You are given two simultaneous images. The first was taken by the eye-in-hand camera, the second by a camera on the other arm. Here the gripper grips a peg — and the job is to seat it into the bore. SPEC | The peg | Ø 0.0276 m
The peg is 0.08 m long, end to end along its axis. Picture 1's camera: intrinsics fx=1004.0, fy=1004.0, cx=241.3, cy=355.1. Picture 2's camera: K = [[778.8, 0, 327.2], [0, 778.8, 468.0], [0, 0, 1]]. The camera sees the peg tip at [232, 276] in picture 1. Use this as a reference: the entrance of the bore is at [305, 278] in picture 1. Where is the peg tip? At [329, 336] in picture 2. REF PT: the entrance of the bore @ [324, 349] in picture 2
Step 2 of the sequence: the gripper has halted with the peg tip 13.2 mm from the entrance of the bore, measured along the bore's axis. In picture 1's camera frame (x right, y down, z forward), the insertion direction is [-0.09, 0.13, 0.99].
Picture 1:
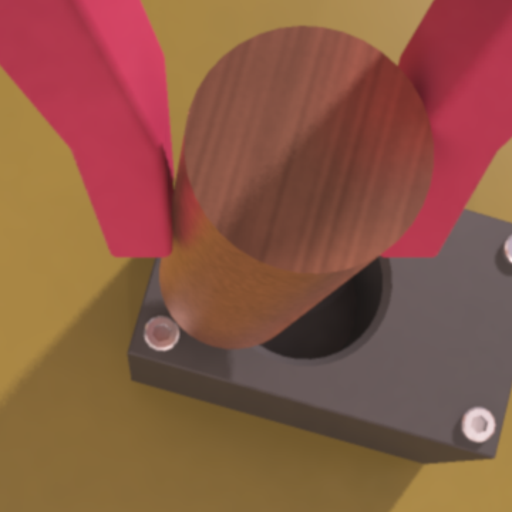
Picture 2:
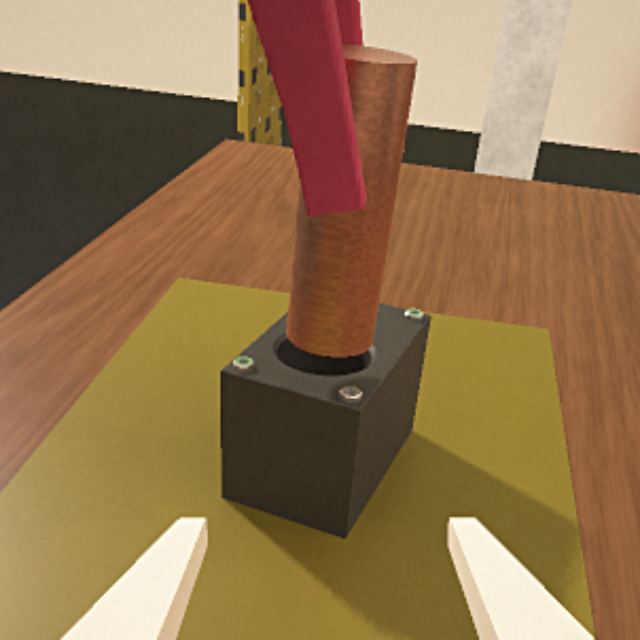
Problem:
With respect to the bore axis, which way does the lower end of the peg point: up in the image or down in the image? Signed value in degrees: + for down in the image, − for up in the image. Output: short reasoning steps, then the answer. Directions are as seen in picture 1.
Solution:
Lower end at [232, 276]
50 mm back along its center line: [270, 213]
If it were straight, that would be at [262, 201]
The difference has a component of 11.9 px down in the image
At about 7.03 px/mm, that's 11.9 / 7.03 = 1.7 mm
Its top leans asin(1.7 / 50) = 2° that way, so its lower end points up in the image
Final answer: -2
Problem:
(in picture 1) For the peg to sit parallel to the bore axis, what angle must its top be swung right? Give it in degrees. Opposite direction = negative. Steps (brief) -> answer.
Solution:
Lower end at [232, 276]
50 mm back along its center line: [270, 213]
If it were straight, that would be at [262, 201]
The difference has a component of 8.1 px right
At about 7.19 px/mm, that's 8.1 / 7.19 = 1.1 mm
Its top leans asin(1.1 / 50) = 1° that way, so its lower end points left
Final answer: -1
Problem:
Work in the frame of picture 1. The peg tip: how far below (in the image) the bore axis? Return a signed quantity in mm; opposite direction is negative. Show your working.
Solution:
Lower end at [232, 276], bore at [305, 278]
Gap along the axis ≈ 13.2 mm
Pushed straight in, it lands at [227, 289]
Its miss has a component of 12.8 px down in the image
Scale that way ≈ 4.88 px/mm
Offset = 12.8 / 4.88 = 2.6 mm
Final answer: 2.6
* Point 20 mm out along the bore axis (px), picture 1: [322, 256]
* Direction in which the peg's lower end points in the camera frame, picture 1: [-0.11, 0.09, 0.99]
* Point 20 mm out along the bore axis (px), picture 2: [329, 295]
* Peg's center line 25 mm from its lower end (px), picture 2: [339, 260]
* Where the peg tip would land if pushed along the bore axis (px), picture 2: [326, 372]
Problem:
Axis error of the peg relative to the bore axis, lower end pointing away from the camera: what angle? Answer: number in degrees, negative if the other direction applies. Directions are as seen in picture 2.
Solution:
-1
